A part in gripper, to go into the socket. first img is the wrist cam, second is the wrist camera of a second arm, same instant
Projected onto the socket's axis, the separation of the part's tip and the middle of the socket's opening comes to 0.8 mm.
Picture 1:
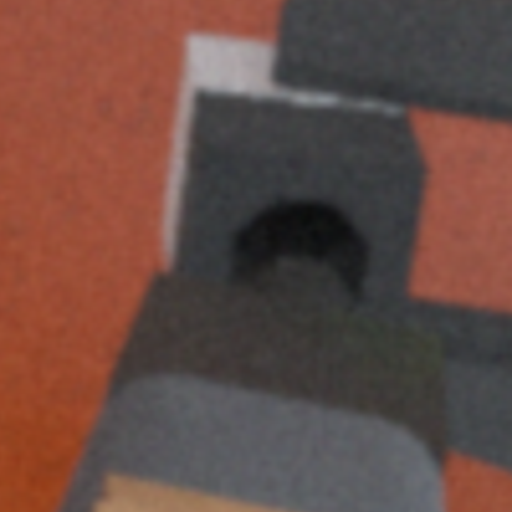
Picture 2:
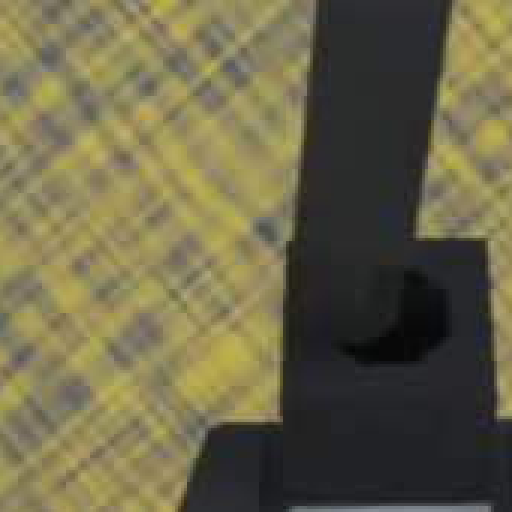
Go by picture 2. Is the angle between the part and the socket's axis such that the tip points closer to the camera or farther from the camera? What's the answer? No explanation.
closer
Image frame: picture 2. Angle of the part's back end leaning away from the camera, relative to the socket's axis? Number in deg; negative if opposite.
+7
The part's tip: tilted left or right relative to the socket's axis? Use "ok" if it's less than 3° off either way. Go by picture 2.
left
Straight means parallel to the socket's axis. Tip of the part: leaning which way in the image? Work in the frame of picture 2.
Left
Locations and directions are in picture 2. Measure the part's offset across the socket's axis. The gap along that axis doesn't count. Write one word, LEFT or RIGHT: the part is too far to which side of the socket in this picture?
LEFT
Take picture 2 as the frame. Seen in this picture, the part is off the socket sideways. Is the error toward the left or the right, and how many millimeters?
Toward the left, 3.1 mm
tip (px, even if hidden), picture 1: (292, 314)
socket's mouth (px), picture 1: (299, 265)
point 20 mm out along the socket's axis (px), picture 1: (322, 386)
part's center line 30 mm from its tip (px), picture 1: (270, 443)
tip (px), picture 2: (343, 307)
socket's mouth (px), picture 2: (387, 314)
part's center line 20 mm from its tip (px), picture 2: (375, 66)
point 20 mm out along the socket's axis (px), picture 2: (385, 98)
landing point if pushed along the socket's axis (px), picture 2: (343, 314)
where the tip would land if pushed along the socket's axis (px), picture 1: (292, 310)
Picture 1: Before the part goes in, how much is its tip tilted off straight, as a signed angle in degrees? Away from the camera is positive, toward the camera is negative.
+9°
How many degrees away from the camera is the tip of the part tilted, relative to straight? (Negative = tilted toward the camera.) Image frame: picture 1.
9°
